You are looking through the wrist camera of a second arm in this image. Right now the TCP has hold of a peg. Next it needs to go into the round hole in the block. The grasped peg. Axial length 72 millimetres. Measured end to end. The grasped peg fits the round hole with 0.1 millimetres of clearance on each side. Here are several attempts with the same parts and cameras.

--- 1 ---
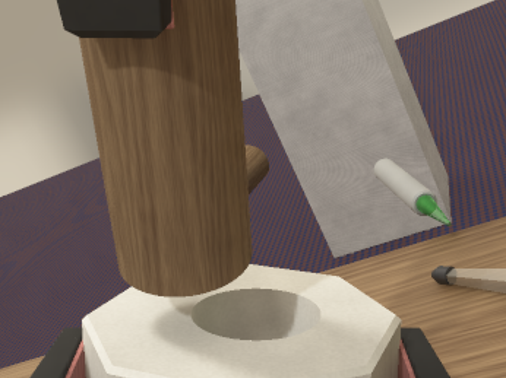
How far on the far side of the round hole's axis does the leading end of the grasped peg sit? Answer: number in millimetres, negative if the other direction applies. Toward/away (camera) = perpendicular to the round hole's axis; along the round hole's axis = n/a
-2
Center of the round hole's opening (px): (256, 312)
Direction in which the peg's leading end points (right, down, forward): [0.05, 0.87, 0.49]

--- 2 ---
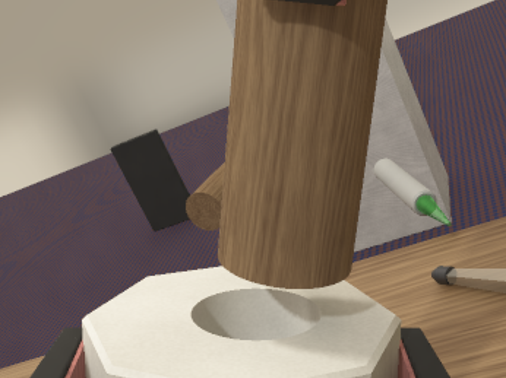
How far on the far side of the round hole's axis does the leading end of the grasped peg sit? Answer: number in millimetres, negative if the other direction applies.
-3
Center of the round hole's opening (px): (256, 312)
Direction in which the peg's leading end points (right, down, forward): [-0.09, 0.95, 0.30]

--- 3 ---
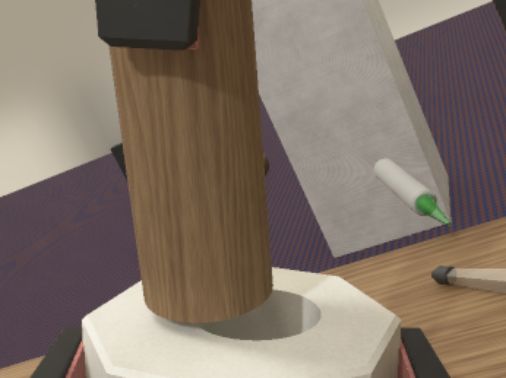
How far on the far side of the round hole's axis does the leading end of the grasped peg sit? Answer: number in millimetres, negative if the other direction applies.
2
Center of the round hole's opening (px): (256, 312)
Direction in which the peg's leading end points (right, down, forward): [0.07, 0.94, 0.33]

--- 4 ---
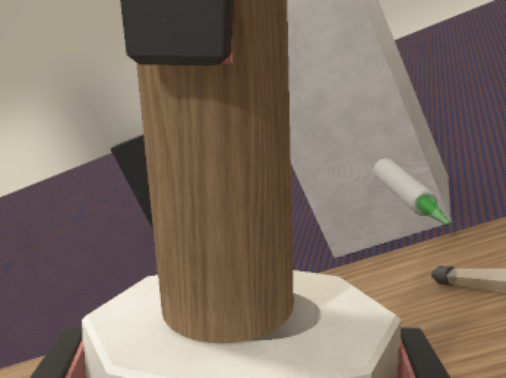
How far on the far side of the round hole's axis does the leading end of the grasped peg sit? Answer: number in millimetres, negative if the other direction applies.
-2
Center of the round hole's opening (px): (256, 312)
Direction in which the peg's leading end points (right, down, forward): [0.04, 0.92, 0.39]

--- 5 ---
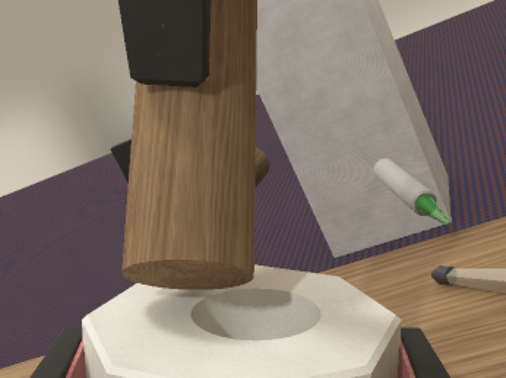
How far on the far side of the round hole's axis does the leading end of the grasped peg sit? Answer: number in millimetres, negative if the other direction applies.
0
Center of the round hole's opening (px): (256, 312)
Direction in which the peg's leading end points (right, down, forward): [-0.01, 0.94, -0.35]

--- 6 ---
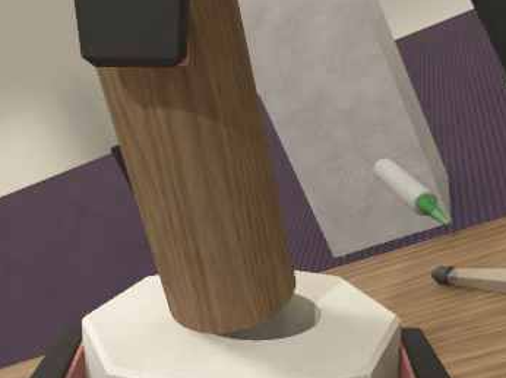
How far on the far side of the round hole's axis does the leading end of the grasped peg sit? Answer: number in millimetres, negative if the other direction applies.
1
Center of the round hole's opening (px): (256, 312)
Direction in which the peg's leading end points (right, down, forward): [0.19, 0.87, 0.45]

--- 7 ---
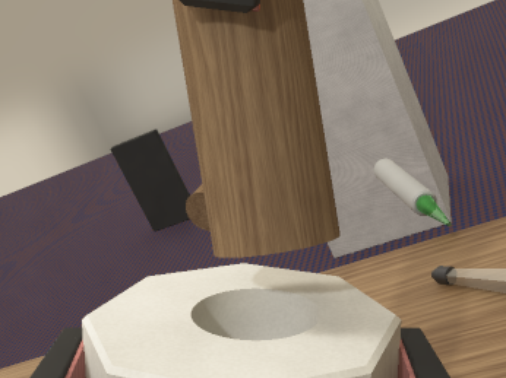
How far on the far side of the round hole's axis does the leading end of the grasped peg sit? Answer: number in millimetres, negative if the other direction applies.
5
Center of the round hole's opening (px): (256, 312)
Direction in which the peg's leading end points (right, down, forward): [0.16, 0.99, 0.04]

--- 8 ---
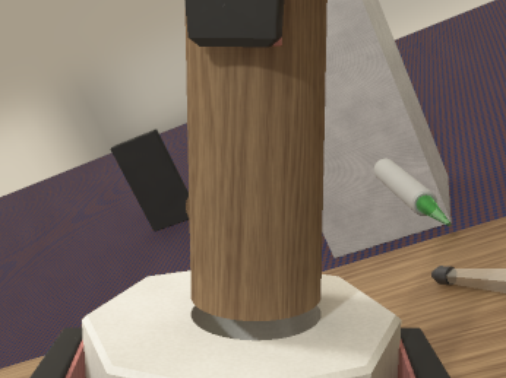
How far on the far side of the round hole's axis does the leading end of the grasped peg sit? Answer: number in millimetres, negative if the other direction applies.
0
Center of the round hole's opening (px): (256, 312)
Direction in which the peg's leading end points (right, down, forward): [0.00, 0.97, 0.23]
